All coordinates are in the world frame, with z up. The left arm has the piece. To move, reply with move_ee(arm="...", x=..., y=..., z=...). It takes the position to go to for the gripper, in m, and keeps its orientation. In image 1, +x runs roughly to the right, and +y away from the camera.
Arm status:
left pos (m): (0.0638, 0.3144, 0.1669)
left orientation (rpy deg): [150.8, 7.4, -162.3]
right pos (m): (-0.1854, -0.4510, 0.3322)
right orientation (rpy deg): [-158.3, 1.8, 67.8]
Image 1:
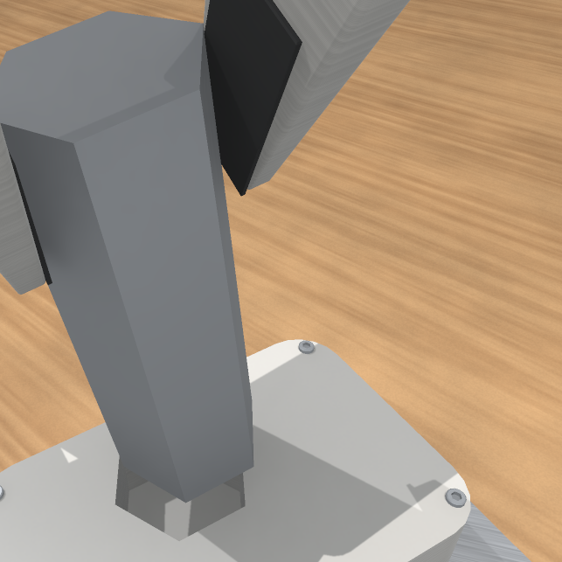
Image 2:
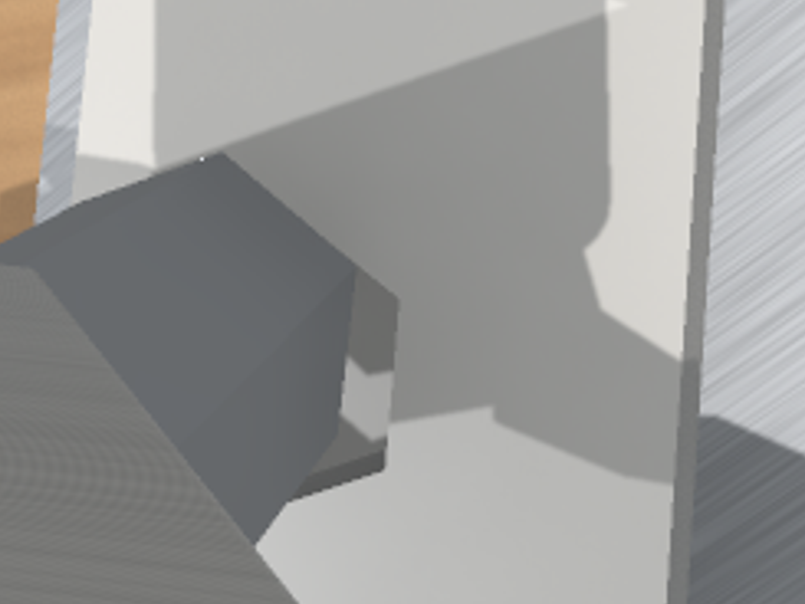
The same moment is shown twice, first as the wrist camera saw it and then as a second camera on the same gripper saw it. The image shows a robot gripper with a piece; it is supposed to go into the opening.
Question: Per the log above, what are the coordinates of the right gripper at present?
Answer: (-0.1854, -0.4510, 0.3322)
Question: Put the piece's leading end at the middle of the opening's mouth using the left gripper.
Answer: move_ee(arm="left", x=0.0606, y=0.3104, z=0.1581)
